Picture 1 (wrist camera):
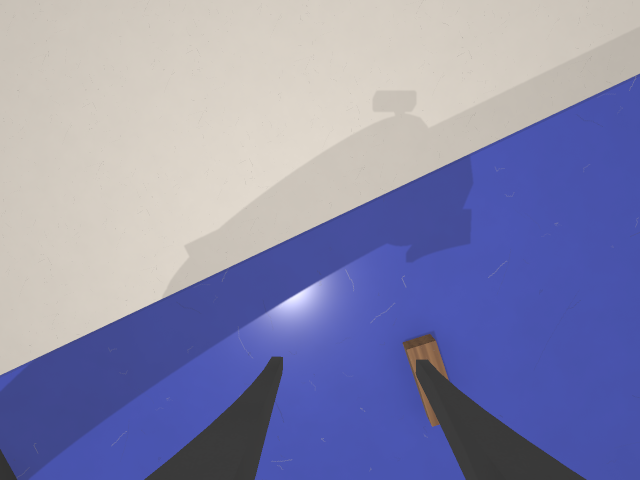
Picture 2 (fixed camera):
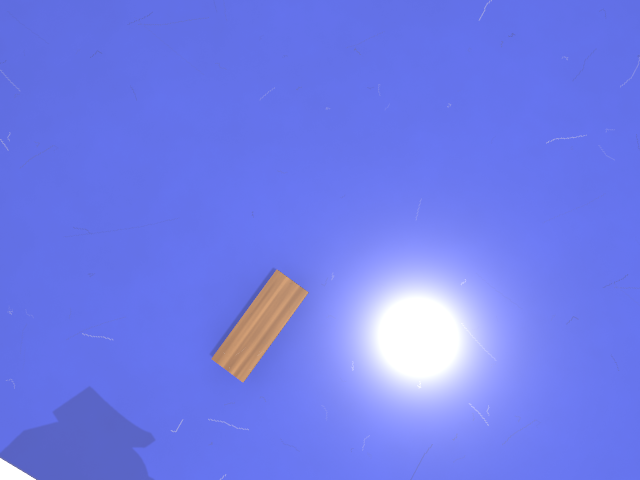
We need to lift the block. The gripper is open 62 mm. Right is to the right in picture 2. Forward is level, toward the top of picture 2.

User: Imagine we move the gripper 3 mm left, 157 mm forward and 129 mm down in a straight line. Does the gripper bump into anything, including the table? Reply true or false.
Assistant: true
